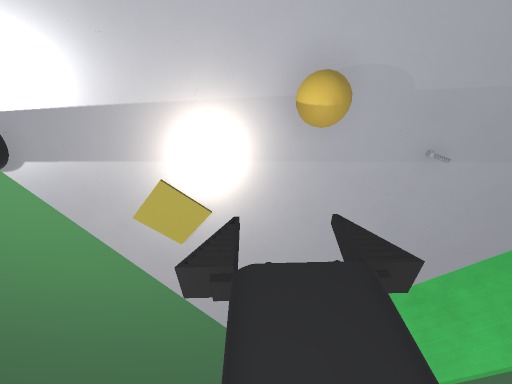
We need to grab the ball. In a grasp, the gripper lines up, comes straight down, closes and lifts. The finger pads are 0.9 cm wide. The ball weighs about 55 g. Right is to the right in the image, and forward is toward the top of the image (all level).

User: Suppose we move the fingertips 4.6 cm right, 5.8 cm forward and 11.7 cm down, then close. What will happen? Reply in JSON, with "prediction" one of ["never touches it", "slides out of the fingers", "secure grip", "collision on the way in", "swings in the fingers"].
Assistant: {"prediction": "secure grip"}
